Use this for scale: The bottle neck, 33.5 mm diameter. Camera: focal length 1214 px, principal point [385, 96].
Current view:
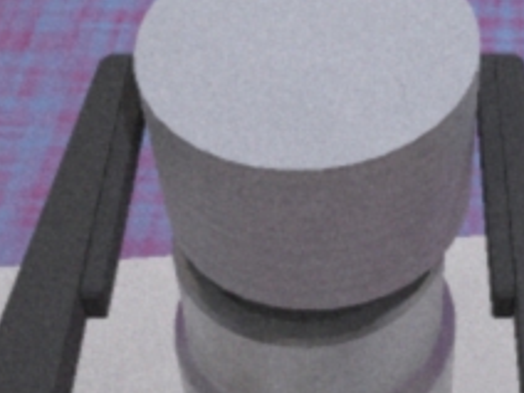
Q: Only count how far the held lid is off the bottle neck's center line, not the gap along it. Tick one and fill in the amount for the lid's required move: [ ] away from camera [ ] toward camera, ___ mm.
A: Toward camera, 4.9 mm
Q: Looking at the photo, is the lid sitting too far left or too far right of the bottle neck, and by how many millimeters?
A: Too far right, 1.6 mm
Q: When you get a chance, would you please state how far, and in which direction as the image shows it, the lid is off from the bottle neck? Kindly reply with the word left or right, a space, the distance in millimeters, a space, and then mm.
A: right 1.6 mm
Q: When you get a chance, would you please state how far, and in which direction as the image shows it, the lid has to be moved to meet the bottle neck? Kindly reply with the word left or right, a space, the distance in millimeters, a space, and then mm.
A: left 1.6 mm
